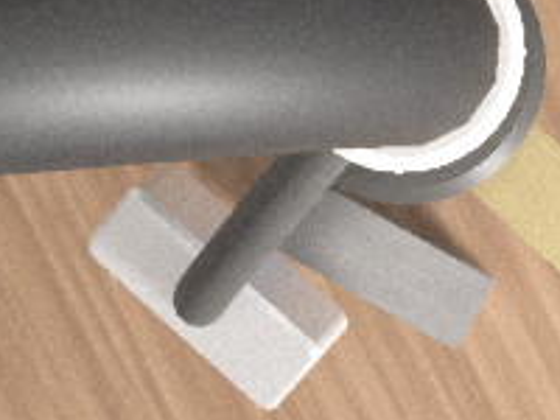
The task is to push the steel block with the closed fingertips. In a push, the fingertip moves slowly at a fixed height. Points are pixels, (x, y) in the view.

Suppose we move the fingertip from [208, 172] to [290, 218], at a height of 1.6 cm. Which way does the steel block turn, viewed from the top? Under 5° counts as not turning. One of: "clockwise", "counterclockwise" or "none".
none
